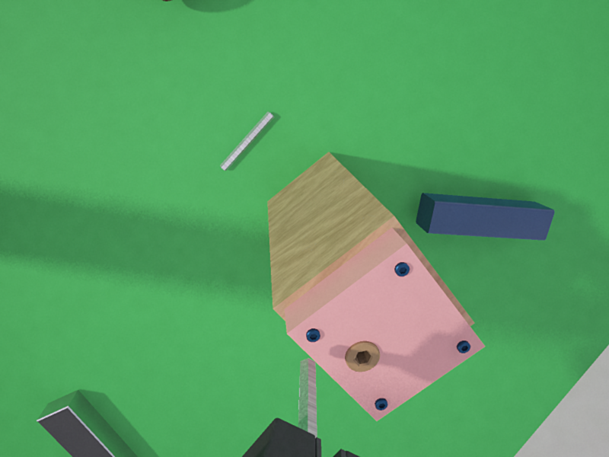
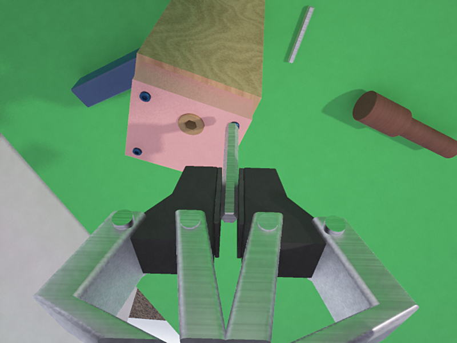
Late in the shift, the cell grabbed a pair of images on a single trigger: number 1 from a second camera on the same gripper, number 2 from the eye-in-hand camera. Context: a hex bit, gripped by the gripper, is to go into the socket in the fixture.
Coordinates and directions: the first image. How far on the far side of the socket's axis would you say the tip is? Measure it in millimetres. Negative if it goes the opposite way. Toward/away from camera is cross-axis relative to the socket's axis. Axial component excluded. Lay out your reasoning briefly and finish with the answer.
The first image: tip at (307, 364), socket at (363, 358)
The second image: tip at (231, 127), socket at (190, 125)
Let g be the gap along the axis, d the offset away from the first image's camera, and s the offset to the right in the first image
s ≈ -16.2 mm
In the first image it looks -3.7 mm out along the axis: 0.66 g + 0.75 d + 0.07 s = -3.7
In the second image it looks -4.0 mm out along the axis: 0.67 g - 0.32 d + 0.67 s = -4.0
Solving: g = 6.1 mm, d = -8.7 mm
So: -8.7
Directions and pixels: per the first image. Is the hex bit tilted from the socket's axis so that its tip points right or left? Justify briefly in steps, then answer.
Tip at (307, 364)
10 mm back along its center line: (307, 392)
If it were straight, that would be at (312, 390)
The difference has a component of 4.9 px left
At about 3.88 px/mm, that's 4.9 / 3.88 = 1.3 mm
Its tail end leans asin(1.3 / 10) = 7° that way, so its tip points right
So: right
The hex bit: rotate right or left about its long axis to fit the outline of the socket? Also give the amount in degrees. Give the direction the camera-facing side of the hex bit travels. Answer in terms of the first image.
right, 18°
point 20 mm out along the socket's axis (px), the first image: (382, 410)
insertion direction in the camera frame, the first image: [-0.12, -0.33, 0.94]
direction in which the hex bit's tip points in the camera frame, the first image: [0.00, -0.38, 0.92]
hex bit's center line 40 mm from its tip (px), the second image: (229, 209)
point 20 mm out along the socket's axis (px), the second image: (180, 161)
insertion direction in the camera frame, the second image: [0.09, -0.74, 0.67]
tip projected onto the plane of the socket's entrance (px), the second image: (233, 117)
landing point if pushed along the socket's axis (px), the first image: (305, 350)
